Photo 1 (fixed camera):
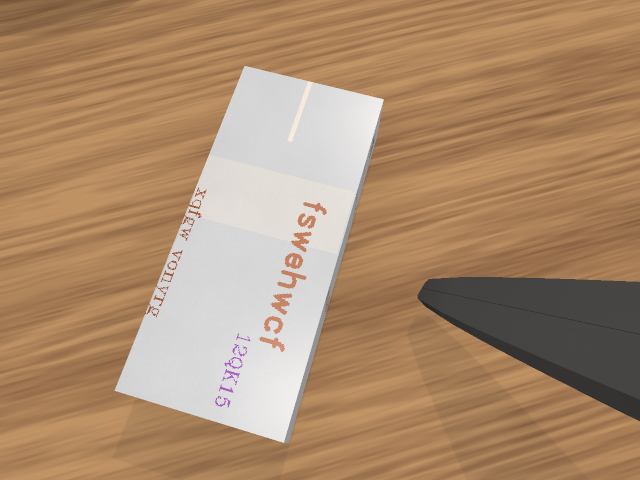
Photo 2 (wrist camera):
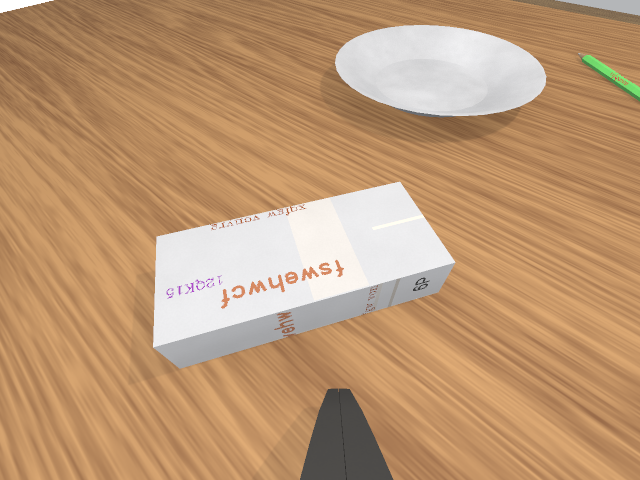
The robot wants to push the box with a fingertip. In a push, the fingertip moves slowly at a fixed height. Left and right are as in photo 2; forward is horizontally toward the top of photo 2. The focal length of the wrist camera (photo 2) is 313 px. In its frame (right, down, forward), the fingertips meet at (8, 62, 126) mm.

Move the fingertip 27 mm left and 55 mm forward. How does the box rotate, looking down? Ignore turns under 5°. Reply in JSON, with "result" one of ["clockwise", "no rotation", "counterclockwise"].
{"result": "clockwise"}

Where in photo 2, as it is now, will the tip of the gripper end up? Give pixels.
(282, 277)
